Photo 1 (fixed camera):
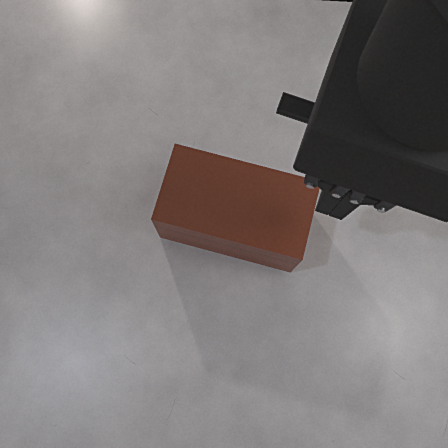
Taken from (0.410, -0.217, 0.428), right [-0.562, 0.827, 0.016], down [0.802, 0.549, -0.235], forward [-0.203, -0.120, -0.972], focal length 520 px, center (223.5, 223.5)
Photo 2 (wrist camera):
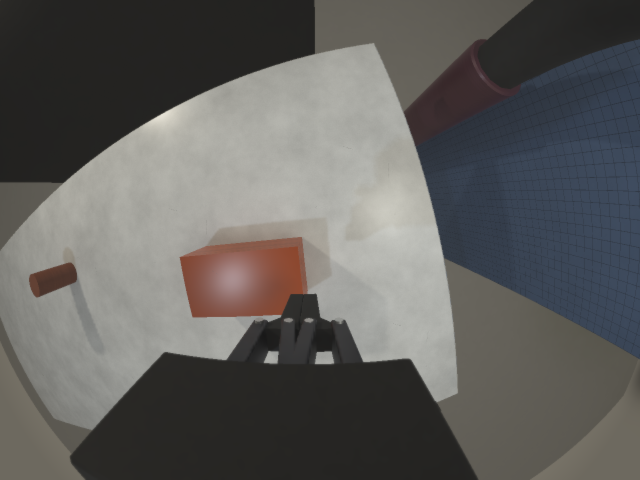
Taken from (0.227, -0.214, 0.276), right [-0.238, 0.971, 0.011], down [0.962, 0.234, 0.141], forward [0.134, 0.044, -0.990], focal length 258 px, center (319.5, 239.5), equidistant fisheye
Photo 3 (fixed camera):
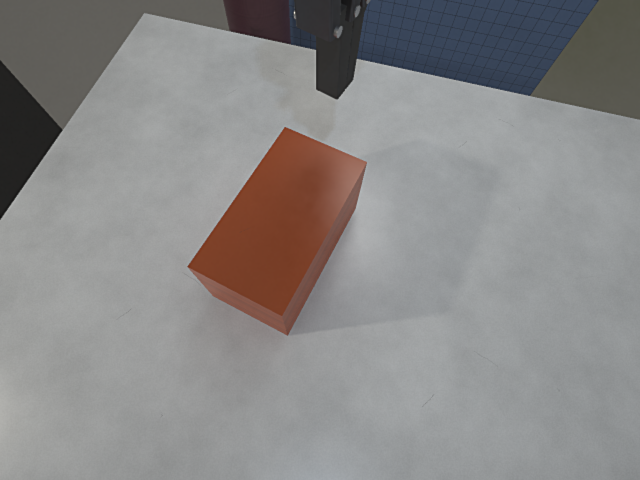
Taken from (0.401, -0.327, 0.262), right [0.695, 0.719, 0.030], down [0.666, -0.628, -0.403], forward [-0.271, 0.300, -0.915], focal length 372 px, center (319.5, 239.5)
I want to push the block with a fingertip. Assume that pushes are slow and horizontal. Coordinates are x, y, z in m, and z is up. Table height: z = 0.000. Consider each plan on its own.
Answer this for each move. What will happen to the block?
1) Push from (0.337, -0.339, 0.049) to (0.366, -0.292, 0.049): It slides, and turns counterclockwise by about 25° (seen from above).
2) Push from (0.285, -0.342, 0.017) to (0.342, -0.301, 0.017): It slides, and turns counterclockwise by about 45° (seen from above).
